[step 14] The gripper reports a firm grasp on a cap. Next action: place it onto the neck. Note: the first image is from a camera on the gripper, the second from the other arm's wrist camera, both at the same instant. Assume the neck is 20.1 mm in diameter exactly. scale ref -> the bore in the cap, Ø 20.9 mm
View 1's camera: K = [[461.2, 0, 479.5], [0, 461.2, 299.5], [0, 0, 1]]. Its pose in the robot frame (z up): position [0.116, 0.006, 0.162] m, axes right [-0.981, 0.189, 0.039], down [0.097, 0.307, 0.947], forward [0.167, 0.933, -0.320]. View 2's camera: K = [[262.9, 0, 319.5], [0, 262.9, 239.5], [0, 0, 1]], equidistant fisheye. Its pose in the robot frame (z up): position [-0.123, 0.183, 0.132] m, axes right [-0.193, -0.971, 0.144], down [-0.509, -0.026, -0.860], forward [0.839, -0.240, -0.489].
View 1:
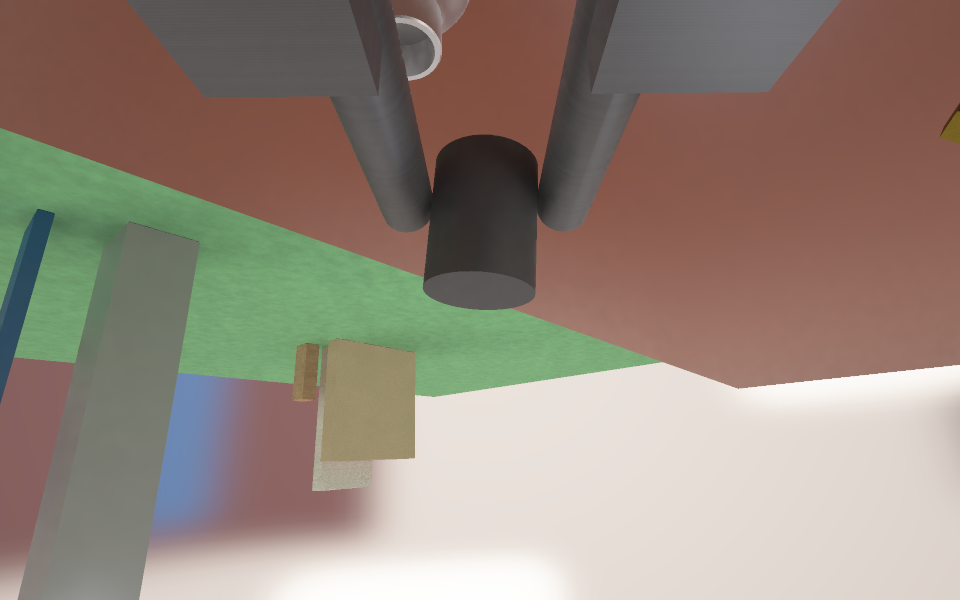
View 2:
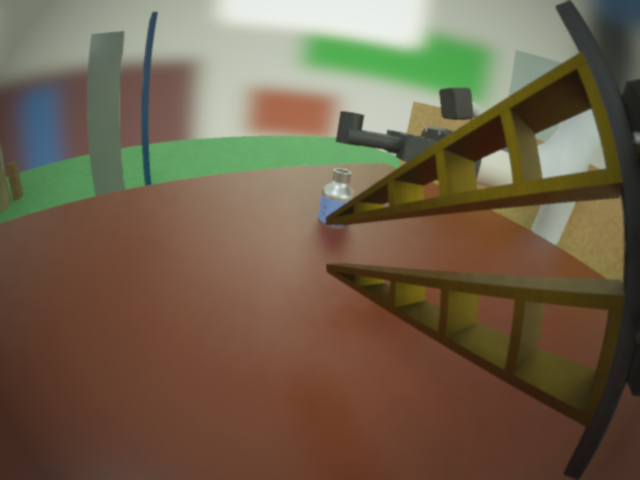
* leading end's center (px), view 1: x=486, y=167
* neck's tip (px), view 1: x=402, y=51
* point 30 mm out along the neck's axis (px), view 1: x=400, y=150
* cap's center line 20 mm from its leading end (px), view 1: x=482, y=243
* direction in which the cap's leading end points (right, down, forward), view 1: [0.06, -0.95, 0.32]
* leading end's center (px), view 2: x=347, y=143
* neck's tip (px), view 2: x=342, y=170
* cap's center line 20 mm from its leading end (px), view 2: x=350, y=124
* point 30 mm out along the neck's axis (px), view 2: x=347, y=144
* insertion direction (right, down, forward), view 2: [-0.14, 0.86, 0.49]
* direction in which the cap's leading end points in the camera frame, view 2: [-0.14, 0.90, 0.40]
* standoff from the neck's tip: 34 mm
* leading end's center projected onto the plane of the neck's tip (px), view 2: x=341, y=175
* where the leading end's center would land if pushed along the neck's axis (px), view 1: x=481, y=57

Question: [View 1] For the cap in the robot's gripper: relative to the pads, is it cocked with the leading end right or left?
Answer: right

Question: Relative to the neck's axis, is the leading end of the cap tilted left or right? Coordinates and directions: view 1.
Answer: right

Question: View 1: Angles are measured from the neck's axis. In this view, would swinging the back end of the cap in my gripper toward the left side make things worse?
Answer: Yes

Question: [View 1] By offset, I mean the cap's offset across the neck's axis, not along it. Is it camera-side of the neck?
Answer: No.

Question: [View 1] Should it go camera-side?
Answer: Yes.

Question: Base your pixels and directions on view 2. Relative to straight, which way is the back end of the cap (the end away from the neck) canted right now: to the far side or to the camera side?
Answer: Far side

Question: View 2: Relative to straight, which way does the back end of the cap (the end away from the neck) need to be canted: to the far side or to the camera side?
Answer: Camera side

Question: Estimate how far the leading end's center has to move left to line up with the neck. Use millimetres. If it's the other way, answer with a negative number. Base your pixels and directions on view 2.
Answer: 0
